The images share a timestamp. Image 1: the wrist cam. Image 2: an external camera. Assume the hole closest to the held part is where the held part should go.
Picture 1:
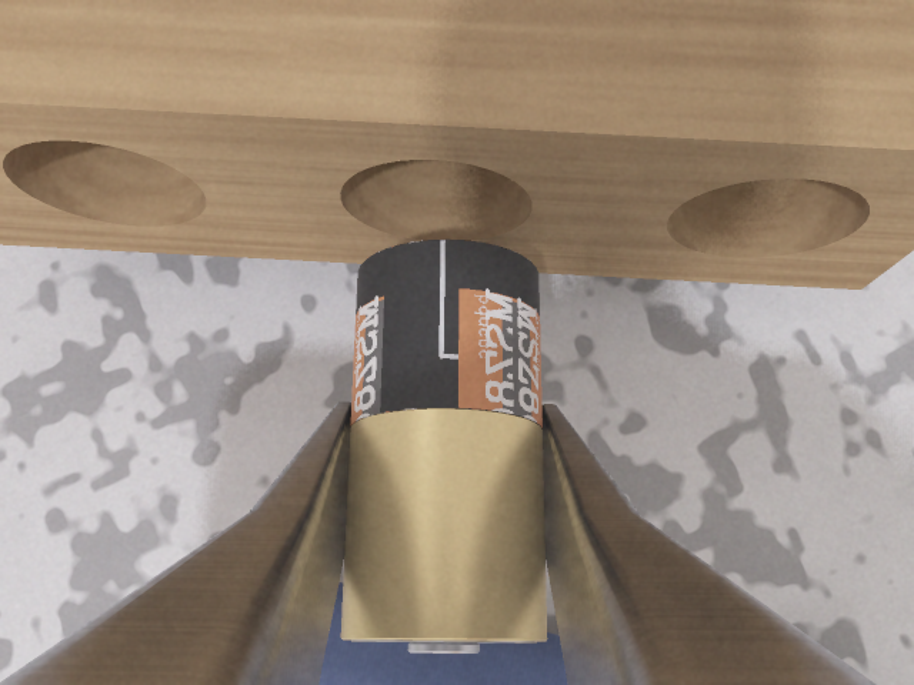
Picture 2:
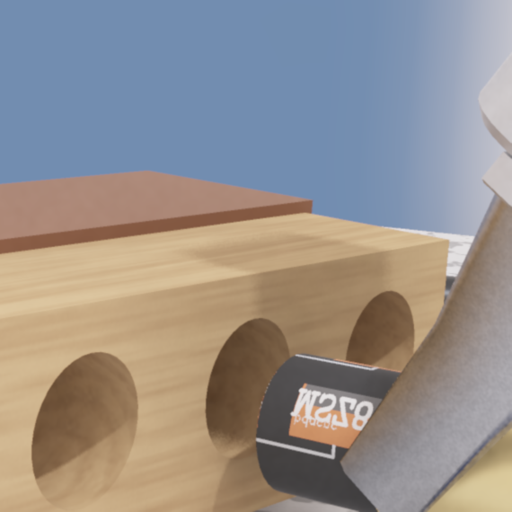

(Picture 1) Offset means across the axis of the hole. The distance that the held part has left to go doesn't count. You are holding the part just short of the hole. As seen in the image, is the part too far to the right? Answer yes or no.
Yes

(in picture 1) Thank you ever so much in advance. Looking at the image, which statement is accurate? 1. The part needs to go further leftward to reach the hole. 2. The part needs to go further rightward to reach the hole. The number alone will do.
1

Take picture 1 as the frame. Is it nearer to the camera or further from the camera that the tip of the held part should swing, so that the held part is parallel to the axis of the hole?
Nearer

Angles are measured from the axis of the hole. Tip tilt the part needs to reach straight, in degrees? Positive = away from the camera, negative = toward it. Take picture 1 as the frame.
-3°

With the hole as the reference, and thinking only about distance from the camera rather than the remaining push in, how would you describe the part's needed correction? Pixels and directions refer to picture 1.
Closer to the camera

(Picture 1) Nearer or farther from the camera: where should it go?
nearer
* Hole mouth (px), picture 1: (436, 204)
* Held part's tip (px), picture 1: (448, 275)
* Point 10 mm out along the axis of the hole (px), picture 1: (432, 271)
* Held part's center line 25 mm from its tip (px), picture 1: (446, 447)
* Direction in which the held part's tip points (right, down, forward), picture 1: [0.01, -0.95, 0.32]
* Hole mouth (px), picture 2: (249, 388)
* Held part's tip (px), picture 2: (292, 422)
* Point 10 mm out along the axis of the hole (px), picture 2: (293, 400)
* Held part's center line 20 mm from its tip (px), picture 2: (389, 443)
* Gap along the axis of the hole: 8.8 mm
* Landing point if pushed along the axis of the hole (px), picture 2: (254, 411)
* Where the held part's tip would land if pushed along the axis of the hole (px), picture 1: (451, 219)

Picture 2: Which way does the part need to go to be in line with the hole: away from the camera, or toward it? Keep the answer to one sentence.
It needs to go toward the camera.
